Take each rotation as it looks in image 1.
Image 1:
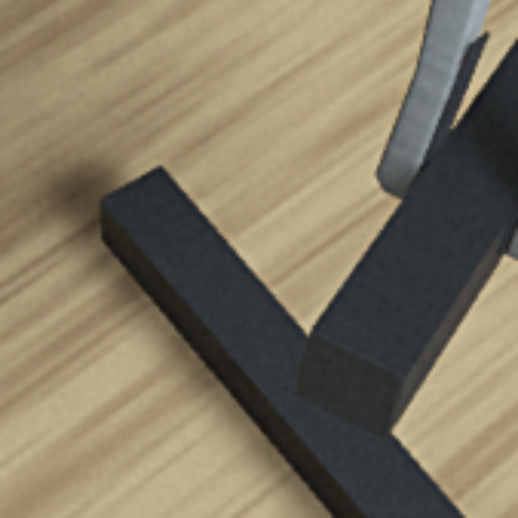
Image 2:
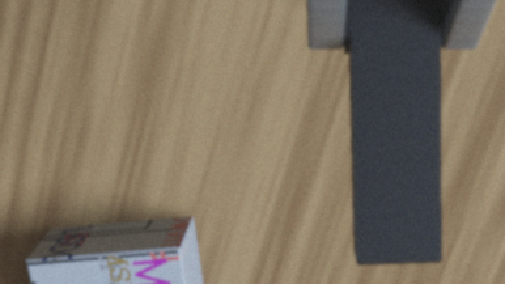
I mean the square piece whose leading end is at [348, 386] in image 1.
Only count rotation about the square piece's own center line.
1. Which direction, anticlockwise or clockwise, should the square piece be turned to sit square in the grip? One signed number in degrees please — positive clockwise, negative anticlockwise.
0
